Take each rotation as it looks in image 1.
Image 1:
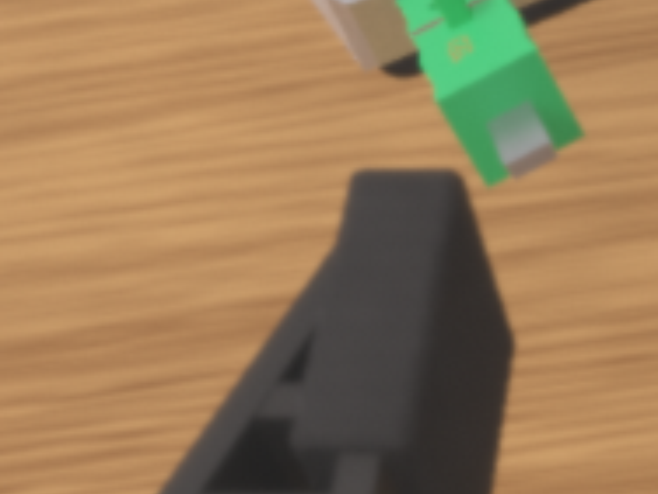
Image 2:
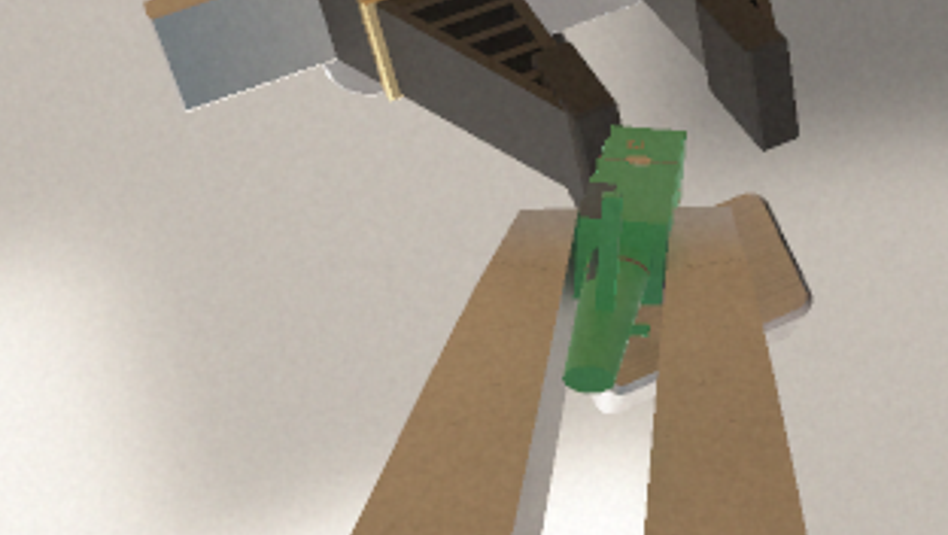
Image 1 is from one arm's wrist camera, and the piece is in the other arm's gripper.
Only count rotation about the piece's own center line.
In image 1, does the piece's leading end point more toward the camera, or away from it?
toward

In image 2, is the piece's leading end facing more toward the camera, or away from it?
away

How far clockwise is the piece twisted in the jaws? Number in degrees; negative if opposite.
-5.3
